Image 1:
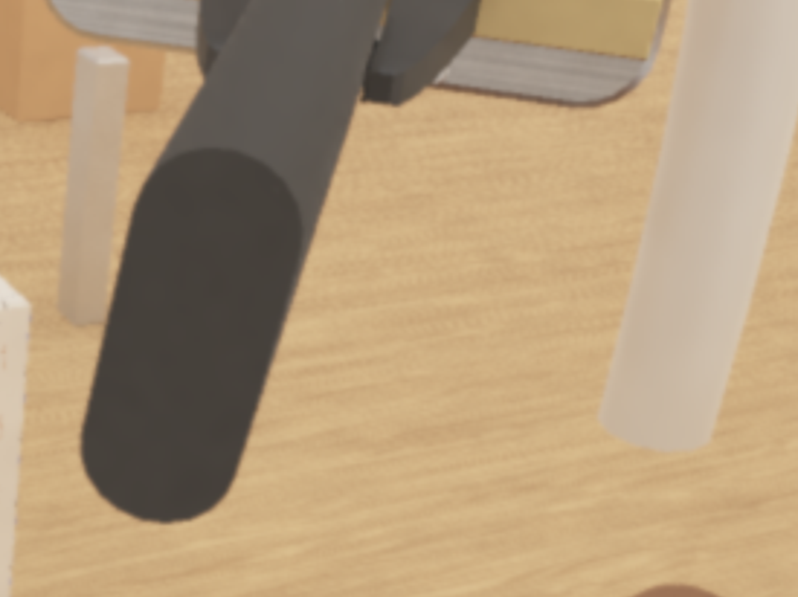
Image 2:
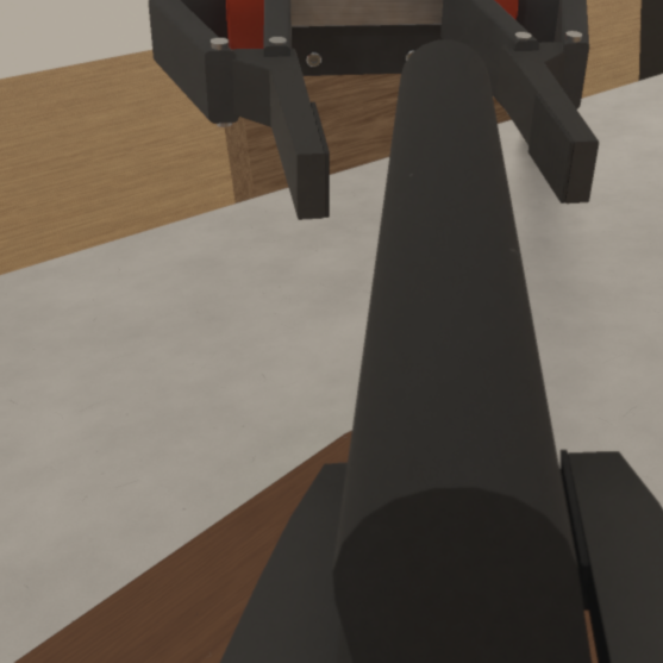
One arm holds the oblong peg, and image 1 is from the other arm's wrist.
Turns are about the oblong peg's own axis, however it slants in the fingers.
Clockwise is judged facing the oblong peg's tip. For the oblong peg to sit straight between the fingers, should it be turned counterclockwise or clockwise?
Counterclockwise
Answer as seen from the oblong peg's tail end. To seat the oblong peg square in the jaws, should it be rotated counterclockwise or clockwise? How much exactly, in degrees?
Clockwise, 7 degrees
